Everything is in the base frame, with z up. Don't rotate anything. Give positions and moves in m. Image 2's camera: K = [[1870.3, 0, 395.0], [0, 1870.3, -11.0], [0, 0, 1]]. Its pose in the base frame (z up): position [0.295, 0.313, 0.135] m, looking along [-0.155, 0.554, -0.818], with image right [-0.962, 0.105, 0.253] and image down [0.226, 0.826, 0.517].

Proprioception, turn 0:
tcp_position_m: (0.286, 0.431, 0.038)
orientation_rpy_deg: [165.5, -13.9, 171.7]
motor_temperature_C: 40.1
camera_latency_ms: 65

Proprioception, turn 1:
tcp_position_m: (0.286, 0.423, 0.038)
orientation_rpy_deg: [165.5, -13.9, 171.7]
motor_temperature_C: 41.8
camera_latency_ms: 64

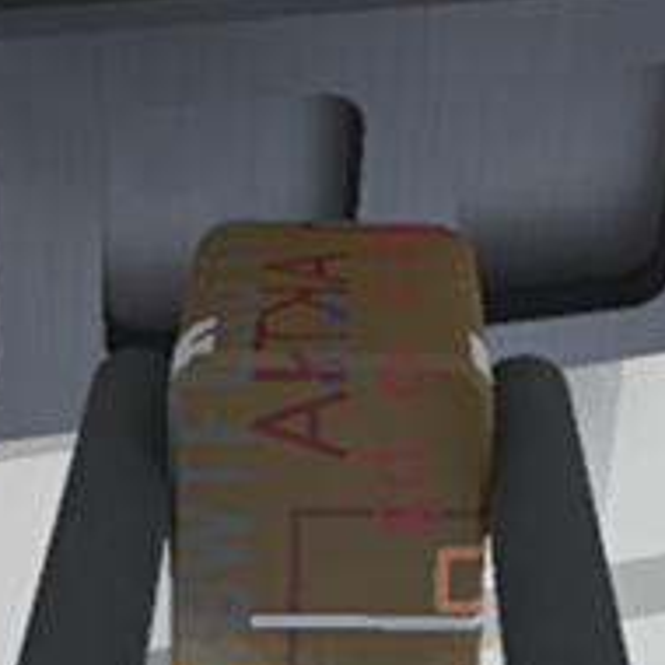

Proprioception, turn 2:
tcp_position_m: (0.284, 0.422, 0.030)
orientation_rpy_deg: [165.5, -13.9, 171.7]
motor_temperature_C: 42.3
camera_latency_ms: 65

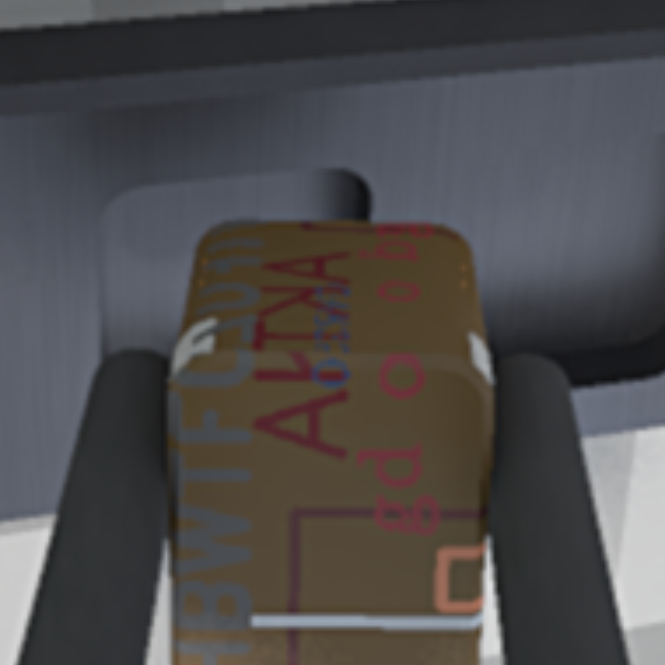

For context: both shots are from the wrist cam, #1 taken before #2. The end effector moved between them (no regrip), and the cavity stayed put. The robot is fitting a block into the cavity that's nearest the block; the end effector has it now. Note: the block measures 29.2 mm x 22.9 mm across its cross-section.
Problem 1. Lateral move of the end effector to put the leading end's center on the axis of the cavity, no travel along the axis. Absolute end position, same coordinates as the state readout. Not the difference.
(0.290, 0.424, 0.030)
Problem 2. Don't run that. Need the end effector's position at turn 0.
(0.286, 0.431, 0.038)
